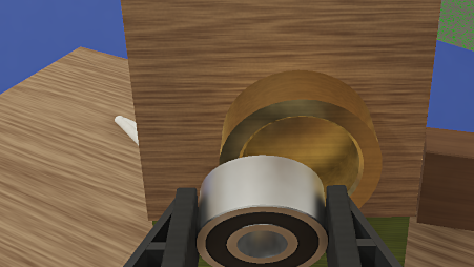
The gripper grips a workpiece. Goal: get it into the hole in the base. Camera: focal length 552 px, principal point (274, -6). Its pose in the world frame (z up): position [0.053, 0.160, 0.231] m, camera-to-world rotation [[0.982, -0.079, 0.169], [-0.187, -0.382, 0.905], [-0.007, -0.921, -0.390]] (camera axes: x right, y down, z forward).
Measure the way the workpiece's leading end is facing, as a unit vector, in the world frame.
[0.16, 0.96, 0.23]
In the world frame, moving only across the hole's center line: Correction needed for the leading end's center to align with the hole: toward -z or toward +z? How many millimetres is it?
+z, 1 mm
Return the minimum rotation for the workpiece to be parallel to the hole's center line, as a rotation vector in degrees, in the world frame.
[-13, 2, 0]
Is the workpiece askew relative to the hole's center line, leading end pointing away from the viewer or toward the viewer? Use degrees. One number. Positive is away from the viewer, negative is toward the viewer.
-13
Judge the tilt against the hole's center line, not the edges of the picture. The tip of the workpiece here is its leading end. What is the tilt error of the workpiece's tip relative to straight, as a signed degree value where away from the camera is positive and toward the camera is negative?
-13°
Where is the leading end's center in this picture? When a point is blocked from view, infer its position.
(261, 194)
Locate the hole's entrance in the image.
(300, 168)
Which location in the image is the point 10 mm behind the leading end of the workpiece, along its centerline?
(262, 228)
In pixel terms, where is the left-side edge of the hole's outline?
(241, 170)
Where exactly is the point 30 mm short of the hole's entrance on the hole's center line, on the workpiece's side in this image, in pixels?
(308, 254)
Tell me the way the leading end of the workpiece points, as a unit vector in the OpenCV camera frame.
[-0.02, -0.59, 0.81]
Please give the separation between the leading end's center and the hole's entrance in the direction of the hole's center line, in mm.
9 mm
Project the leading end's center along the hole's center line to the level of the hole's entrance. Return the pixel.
(262, 170)
